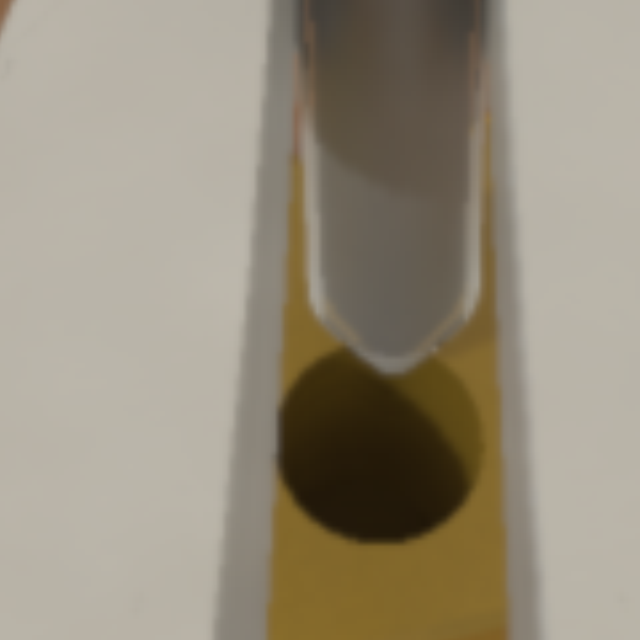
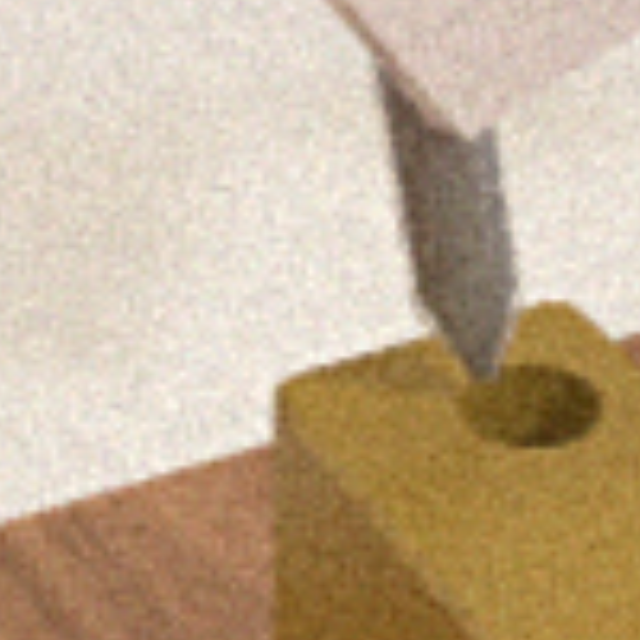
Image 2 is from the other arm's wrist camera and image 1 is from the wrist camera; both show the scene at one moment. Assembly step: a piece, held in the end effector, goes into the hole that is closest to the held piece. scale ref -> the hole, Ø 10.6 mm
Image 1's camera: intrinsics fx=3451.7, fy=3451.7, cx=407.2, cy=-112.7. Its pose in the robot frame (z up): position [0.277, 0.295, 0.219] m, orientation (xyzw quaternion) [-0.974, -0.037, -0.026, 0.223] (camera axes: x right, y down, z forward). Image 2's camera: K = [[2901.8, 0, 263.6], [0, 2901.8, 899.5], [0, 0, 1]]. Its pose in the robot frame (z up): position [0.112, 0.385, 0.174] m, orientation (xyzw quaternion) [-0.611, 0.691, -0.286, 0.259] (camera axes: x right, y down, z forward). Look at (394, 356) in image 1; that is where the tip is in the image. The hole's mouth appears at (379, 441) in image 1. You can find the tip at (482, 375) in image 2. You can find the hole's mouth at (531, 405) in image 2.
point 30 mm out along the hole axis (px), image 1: (421, 236)
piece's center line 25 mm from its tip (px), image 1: (392, 79)
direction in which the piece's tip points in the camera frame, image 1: [0.00, 0.60, 0.80]
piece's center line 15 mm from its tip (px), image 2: (454, 206)
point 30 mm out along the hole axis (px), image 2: (556, 22)
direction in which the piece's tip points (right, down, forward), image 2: [0.18, 0.63, 0.76]
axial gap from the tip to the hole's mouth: 2.7 mm
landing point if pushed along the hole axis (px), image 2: (480, 406)
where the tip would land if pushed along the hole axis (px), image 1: (390, 372)
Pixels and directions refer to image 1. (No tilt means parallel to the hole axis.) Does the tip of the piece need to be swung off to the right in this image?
No.
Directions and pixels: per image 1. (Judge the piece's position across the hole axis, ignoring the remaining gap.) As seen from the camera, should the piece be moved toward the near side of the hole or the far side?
near
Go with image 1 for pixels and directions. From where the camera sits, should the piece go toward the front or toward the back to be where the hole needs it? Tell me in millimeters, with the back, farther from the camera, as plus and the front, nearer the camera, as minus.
-3.6 mm
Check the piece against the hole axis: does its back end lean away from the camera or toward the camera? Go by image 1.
away
